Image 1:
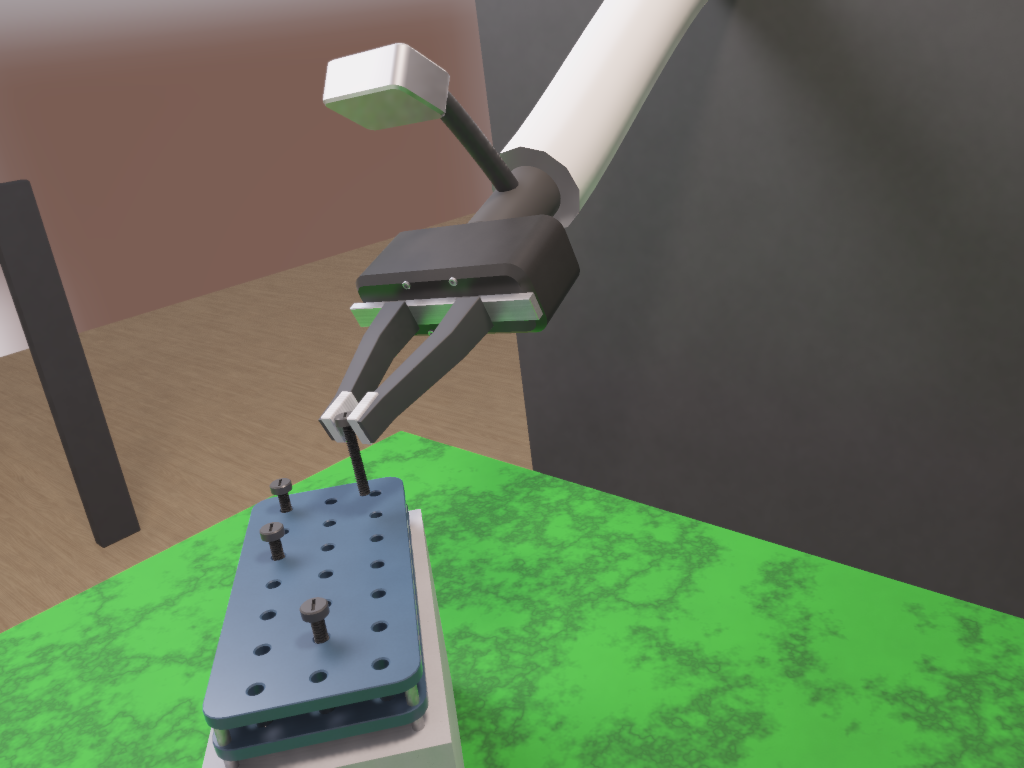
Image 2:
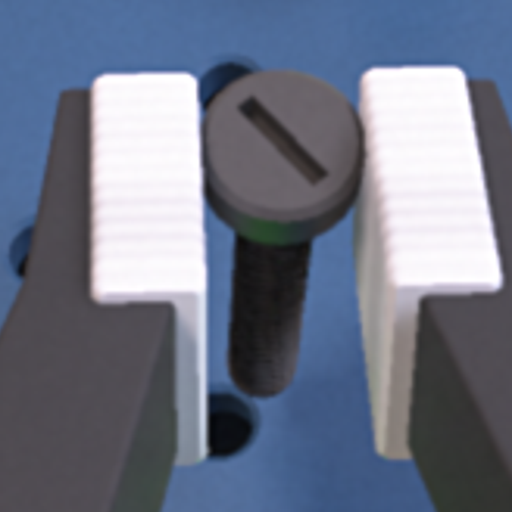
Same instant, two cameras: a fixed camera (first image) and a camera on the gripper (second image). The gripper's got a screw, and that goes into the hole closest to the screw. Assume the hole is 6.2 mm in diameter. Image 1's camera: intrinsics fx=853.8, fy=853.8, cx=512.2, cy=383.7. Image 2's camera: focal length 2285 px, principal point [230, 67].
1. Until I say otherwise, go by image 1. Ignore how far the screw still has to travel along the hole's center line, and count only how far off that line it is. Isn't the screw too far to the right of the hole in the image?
No
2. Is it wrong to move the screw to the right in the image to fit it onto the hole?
No
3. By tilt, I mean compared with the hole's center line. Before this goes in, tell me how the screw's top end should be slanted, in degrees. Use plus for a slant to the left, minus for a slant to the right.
-2°
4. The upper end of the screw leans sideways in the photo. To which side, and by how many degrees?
Left, 2°
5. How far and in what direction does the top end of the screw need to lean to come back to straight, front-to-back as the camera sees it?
5° toward the camera
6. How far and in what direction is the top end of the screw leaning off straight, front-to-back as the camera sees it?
5° away from the camera
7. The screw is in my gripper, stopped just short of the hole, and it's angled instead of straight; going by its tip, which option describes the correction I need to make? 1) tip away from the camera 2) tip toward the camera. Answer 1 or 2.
1
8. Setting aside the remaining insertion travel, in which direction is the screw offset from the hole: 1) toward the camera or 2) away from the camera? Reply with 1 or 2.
2
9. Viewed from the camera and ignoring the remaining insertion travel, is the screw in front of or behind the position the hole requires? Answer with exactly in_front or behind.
behind
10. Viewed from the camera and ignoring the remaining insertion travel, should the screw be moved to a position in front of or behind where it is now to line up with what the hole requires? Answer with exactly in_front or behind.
in_front
